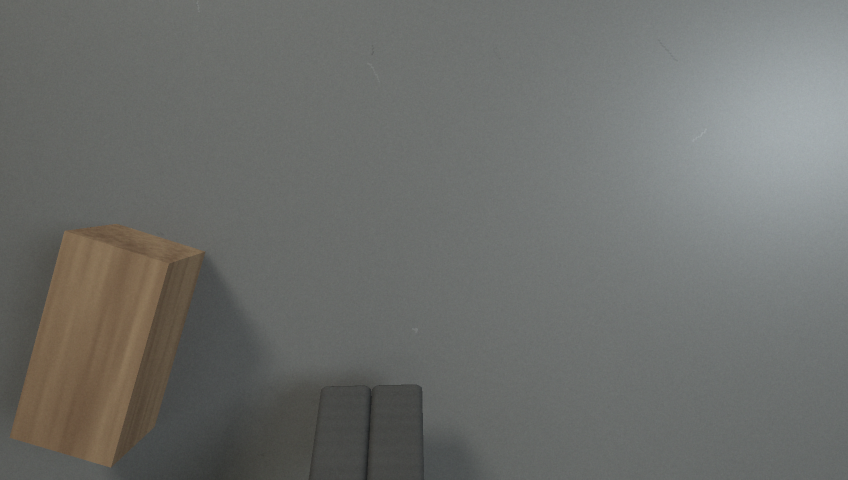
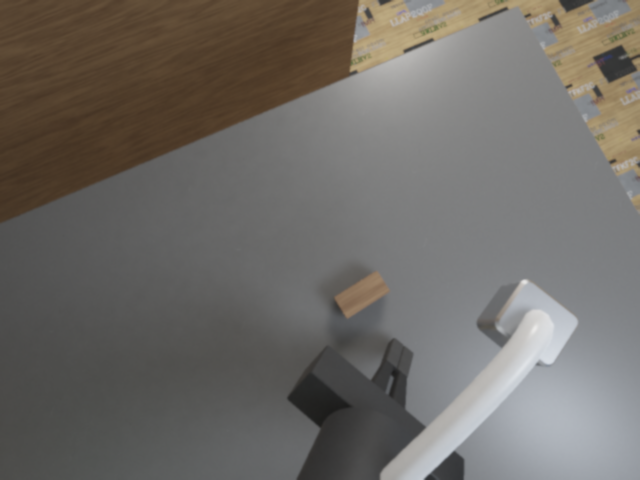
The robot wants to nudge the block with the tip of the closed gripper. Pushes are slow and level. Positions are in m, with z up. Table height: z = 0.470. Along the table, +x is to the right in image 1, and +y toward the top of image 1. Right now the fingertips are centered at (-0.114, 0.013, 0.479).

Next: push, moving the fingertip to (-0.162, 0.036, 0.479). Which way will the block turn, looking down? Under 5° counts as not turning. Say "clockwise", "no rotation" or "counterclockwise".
counterclockwise
